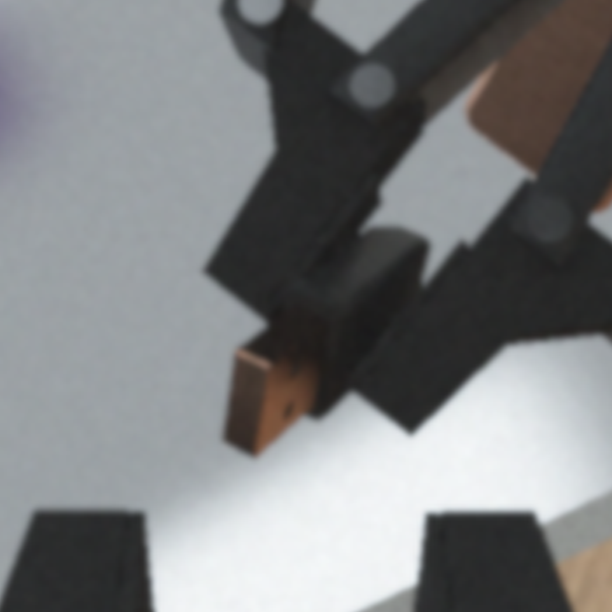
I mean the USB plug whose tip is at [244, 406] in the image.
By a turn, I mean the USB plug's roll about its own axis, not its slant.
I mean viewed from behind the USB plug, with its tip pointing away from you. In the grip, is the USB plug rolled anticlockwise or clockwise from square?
Clockwise
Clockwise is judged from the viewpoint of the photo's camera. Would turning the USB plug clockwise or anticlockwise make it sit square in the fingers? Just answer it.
Clockwise
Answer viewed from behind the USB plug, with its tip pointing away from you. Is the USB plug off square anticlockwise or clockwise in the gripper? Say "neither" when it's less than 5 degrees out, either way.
Clockwise
